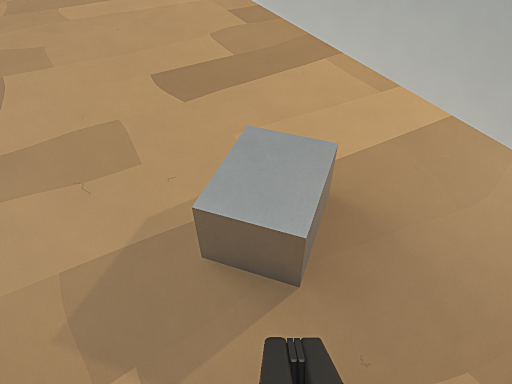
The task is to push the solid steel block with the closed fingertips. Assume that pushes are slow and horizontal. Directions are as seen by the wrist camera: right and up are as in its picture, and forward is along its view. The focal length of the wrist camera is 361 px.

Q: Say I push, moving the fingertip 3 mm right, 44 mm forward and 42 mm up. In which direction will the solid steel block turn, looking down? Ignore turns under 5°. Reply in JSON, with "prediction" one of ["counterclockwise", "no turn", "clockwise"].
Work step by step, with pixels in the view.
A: The push goes from (293, 369) to (290, 222).
In the view, it goes mostly up.
The center of mass is at (271, 199). Projected to the push's height, it's at (271, 193).
The push's line passes right of the center of mass.
Pushing up, right of the center of mass, turns it counterclockwise.
Answer: {"prediction": "counterclockwise"}

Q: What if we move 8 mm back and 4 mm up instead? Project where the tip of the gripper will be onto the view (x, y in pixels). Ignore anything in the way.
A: (296, 370)
